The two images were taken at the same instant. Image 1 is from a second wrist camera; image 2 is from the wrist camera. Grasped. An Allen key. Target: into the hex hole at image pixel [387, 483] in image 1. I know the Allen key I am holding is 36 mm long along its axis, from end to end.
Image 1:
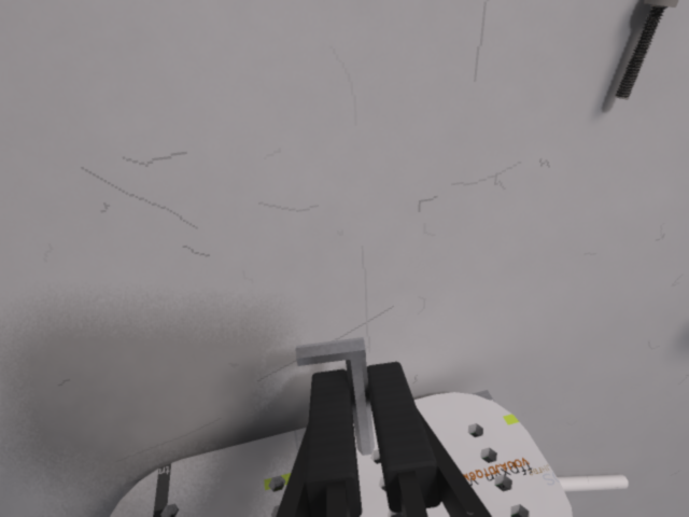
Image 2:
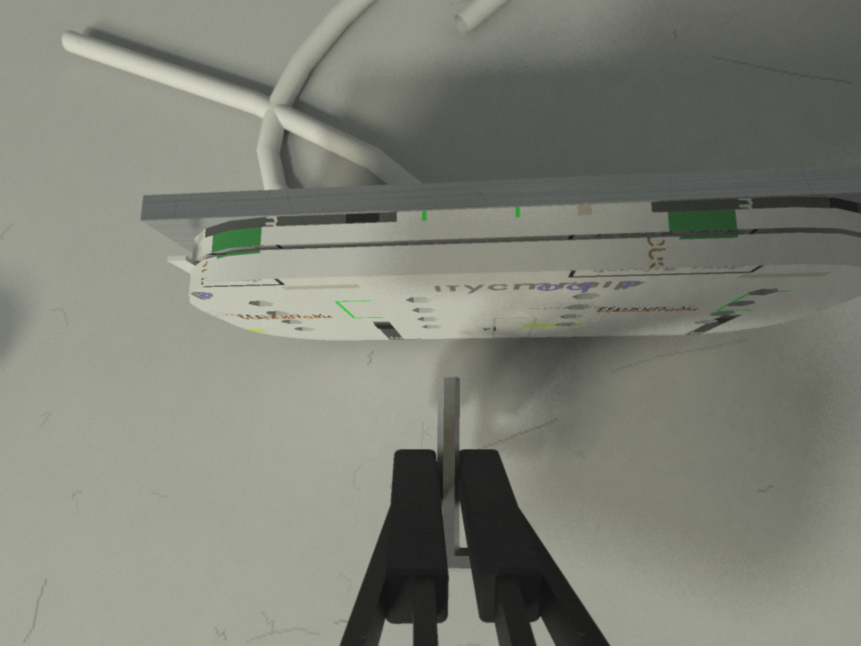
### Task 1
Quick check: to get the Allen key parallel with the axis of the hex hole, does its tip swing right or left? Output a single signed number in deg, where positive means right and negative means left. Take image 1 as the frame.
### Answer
1

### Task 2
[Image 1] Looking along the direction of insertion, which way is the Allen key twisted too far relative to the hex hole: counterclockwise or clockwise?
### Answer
clockwise

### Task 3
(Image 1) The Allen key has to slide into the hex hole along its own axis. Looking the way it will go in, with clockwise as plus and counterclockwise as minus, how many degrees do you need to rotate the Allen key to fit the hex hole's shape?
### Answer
-8°

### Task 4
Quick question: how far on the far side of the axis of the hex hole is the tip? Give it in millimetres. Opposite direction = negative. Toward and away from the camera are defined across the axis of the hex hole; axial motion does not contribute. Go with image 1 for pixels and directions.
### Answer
3
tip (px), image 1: [366, 448]
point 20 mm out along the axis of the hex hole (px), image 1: [382, 434]
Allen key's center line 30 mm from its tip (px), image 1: [355, 361]
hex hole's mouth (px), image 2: [428, 319]
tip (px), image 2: [448, 377]
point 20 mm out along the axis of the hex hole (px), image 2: [428, 423]
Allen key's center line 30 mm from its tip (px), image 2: [447, 538]
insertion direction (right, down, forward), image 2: [0.00, -0.98, 0.20]
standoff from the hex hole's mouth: 11 mm
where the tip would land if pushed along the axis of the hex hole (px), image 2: [448, 322]
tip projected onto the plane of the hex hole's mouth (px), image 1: [369, 474]

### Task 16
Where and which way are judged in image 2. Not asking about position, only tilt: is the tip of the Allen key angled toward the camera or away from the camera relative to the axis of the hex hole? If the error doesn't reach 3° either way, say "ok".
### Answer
ok
